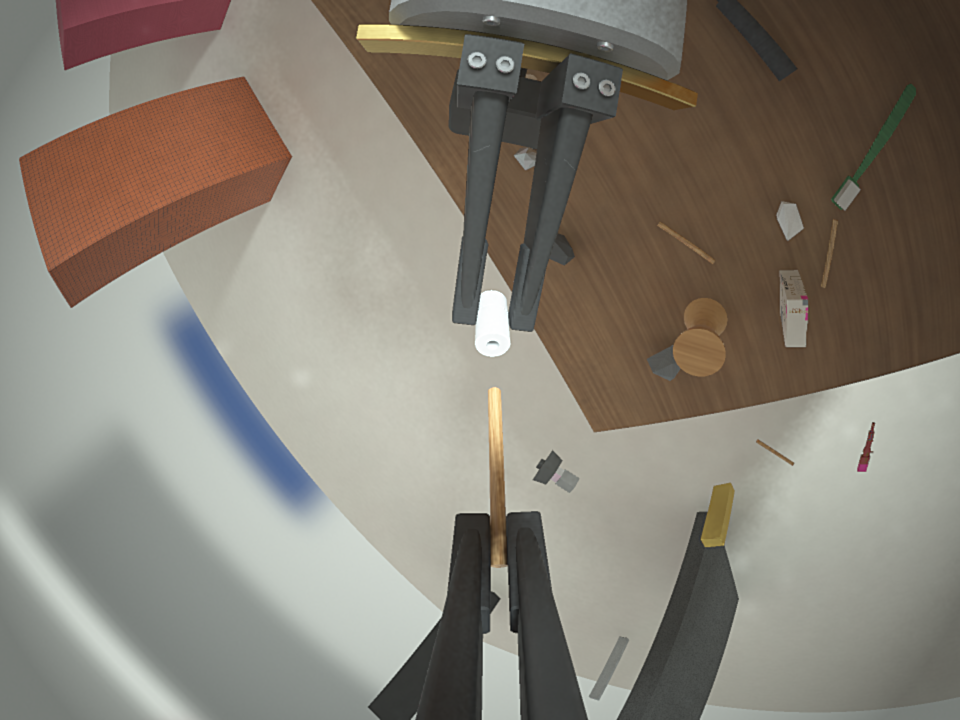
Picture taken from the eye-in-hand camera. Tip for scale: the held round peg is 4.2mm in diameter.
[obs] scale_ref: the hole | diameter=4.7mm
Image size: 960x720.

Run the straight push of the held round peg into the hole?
Yes. It's lined up and straight, so push it straight in.
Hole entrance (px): (492, 345)
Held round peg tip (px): (494, 391)
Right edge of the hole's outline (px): (499, 344)
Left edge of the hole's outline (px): (486, 345)
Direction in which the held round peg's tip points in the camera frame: [0.00, -0.74, 0.68]
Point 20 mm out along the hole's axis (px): (494, 389)
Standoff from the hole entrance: 20.8 mm
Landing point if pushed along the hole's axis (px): (492, 345)
